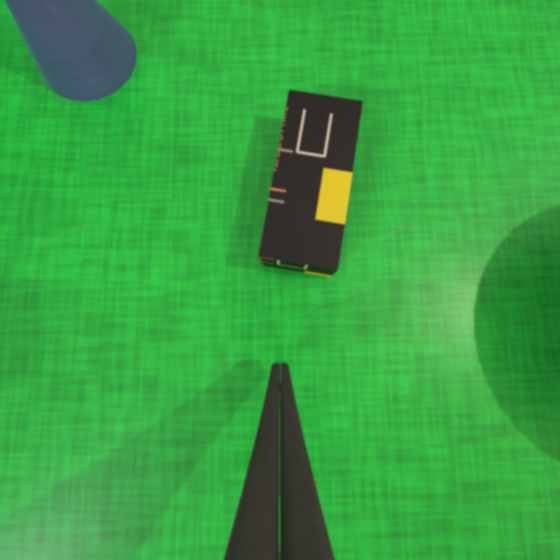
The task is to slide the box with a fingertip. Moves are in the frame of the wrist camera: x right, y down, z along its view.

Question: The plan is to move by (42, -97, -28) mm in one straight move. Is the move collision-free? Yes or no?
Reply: Yes

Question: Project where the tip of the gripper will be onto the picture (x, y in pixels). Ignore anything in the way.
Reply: (403, 107)

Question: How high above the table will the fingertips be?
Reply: 53 mm

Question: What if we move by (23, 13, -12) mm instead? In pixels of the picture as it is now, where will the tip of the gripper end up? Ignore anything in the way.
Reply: (337, 412)

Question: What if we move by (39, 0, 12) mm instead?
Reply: (360, 361)

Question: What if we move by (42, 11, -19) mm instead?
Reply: (392, 413)

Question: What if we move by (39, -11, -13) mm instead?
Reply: (380, 351)
